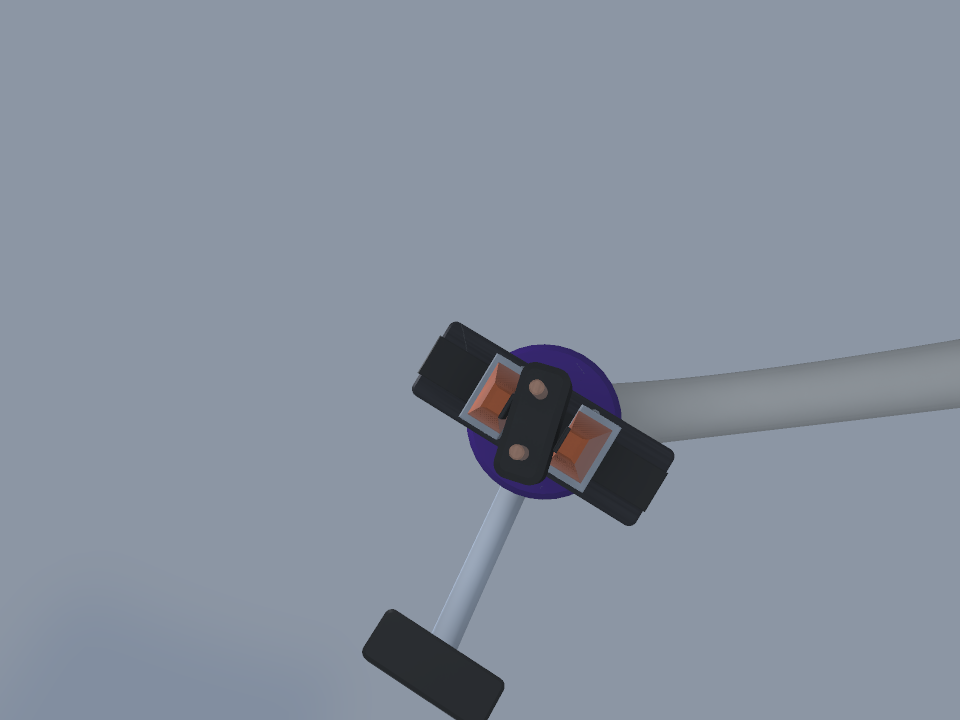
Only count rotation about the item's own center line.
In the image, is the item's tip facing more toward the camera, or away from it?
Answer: Toward
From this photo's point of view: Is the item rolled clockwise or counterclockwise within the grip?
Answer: Counterclockwise
